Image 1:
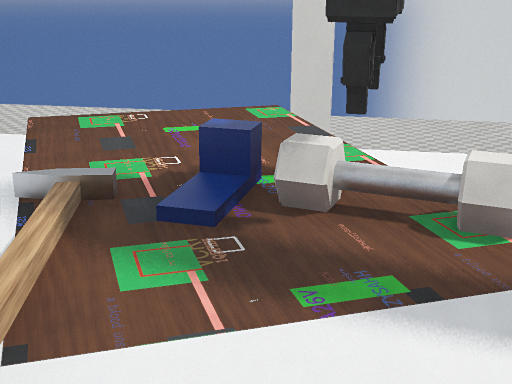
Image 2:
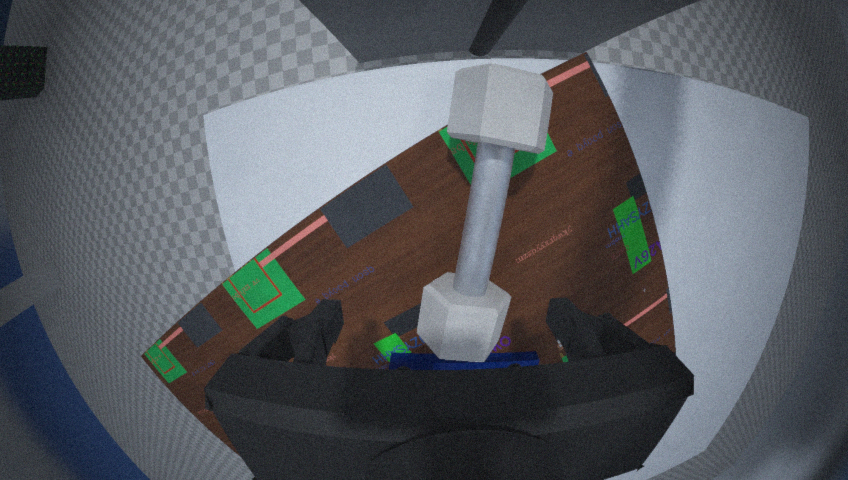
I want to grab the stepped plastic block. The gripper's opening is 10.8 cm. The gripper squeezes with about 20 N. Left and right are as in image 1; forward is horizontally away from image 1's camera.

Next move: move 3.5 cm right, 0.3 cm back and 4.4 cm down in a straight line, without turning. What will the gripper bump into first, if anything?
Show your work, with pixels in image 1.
Path of the gripper's tip: (364, 99) to (403, 152)
Height above the table: 8.8 cm to 4.4 cm
Nothing is in the way.
Answer: Nothing
